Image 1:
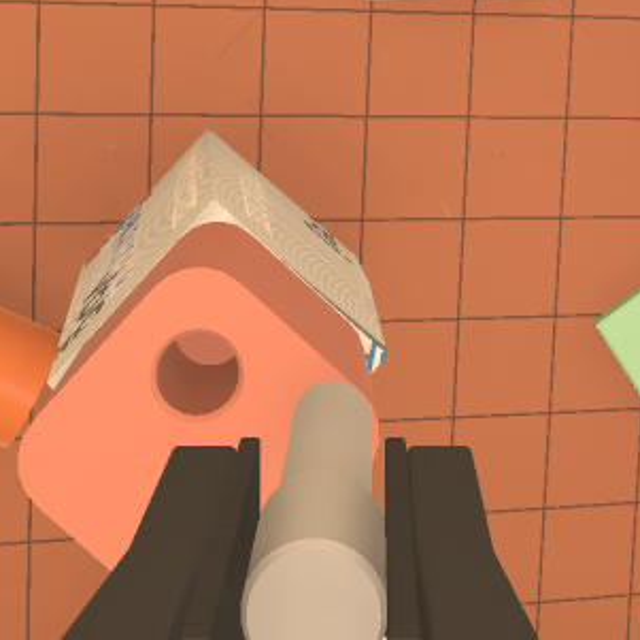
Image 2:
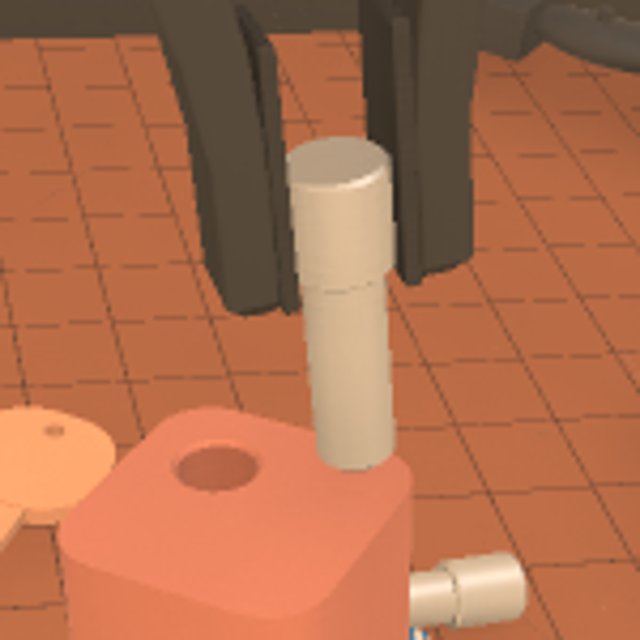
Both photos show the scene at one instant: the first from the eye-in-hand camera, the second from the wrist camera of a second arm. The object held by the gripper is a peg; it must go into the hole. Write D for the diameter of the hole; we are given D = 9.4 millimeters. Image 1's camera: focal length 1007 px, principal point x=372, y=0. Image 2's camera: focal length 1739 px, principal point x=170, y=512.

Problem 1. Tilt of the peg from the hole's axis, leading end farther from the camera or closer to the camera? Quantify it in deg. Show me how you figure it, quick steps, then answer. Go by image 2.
If it were straight, the peg would be seen about 55° from end-on
It's seen about 53° from end-on
Its tail end leans 55 - 53 = 2° closer to the camera, so its leading end points farther from the camera
Answer: 2 degrees farther

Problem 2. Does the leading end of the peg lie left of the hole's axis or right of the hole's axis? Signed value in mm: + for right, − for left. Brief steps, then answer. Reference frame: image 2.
Leading end at x=356, y=454, hole at x=216, y=464
Gap along the axis ≈ 1.2 mm
Pushed straight in, it lands at x=356, y=463
Its miss has a component of 139.7 px right
Scale that way ≈ 8.77 px/mm
Offset = 139.7 / 8.77 = 15.9 mm
Answer: 15.9

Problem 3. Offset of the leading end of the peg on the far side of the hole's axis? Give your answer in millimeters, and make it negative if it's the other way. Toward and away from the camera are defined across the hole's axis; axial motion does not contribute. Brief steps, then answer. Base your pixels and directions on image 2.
Image 2: leading end at x=356, y=454, hole at x=216, y=464
Image 1: leading end at x=332, y=416, hole at x=197, y=375
Let g be the gap along the axis, d the offset away from image 2's camera, and s the offset to the right in image 2
s ≈ 15.9 mm
In image 2 it looks 0.2 mm out along the axis: 0.82 g + 0.57 d - 0.03 s = 0.2
In image 1 it looks 0.5 mm out along the axis: 0.34 g - 0.94 d - 0.03 s = 0.5
Solving: g = 1.2 mm, d = -0.6 mm
Answer: -0.6
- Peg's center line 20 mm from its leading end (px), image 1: x=324, y=504
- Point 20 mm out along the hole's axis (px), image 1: x=175, y=452
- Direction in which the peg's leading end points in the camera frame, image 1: [0.00, 0.00, 1.00]
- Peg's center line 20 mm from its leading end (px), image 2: x=344, y=304
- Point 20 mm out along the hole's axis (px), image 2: x=207, y=313
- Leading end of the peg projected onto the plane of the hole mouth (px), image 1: x=332, y=411
